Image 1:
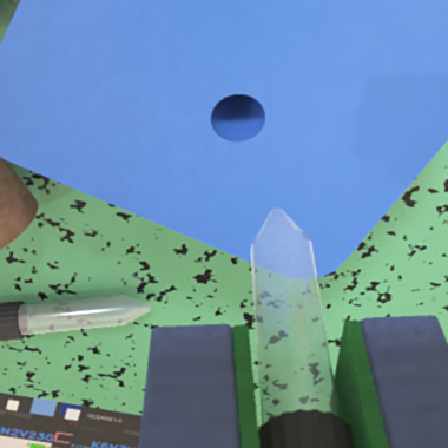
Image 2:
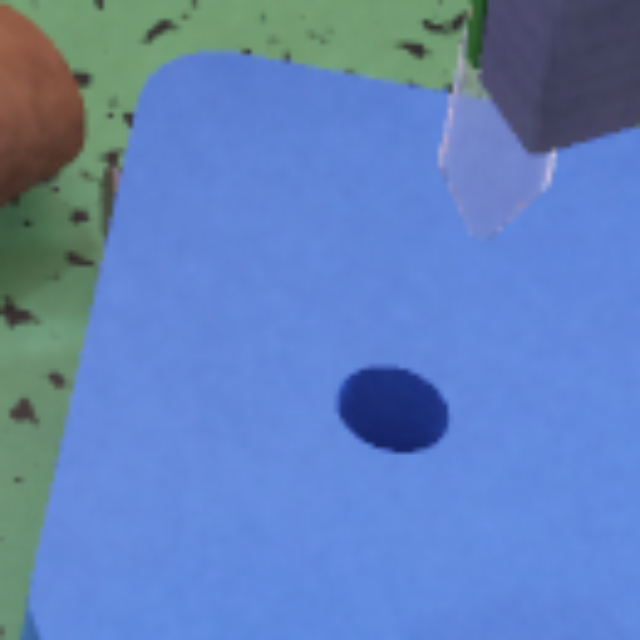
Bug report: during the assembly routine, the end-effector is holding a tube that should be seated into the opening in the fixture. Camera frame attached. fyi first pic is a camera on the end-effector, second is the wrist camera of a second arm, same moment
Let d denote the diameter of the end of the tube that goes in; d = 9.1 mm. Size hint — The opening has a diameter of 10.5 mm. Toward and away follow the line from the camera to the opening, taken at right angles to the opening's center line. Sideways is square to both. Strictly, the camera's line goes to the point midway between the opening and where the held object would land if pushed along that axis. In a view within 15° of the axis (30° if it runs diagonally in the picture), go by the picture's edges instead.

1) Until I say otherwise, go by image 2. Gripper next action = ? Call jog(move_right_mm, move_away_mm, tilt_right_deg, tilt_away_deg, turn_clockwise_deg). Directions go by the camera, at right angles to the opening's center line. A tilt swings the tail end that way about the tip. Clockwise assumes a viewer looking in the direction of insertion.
jog(-2.5, 3.1, 4, 1, 0)
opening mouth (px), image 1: (238, 118)
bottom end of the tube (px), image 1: (277, 213)
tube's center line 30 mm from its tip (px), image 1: (295, 374)
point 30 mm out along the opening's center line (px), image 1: (251, 214)
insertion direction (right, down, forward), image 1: [-0.05, -0.54, 0.84]
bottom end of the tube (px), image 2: (481, 230)
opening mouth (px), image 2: (392, 408)
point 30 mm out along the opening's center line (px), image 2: (459, 197)
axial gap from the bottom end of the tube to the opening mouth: 30.1 mm
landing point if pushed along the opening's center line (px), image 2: (411, 441)
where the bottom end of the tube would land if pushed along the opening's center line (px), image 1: (259, 117)
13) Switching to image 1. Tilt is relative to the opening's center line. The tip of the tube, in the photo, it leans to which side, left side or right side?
right
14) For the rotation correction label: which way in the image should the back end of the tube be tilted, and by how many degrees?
Right, 2°
